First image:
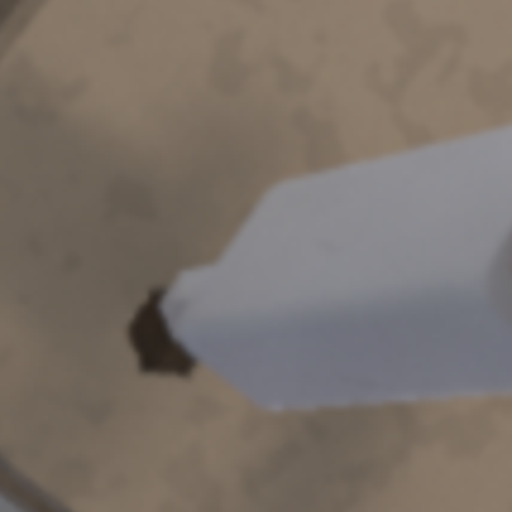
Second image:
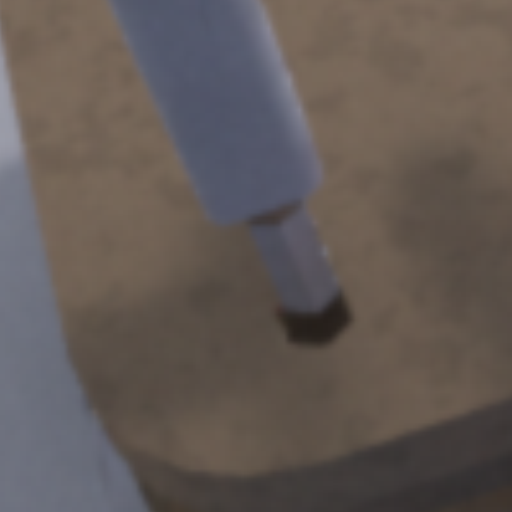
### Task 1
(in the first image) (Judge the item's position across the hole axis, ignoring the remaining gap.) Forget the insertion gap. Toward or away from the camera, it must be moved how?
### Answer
Toward the camera
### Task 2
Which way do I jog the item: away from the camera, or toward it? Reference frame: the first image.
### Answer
toward
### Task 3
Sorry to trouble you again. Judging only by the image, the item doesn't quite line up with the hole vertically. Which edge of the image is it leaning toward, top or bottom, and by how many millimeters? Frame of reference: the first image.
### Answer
Top, 1.6 mm
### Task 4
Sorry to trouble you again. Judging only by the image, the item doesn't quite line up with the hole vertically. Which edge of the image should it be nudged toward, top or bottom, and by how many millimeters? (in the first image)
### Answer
Bottom, 1.6 mm
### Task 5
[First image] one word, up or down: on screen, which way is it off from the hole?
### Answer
up
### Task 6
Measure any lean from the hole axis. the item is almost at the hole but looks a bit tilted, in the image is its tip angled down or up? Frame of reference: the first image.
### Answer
its tip is angled down.
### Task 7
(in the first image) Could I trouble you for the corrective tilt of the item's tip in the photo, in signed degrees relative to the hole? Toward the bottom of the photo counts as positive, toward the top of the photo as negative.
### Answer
-5°
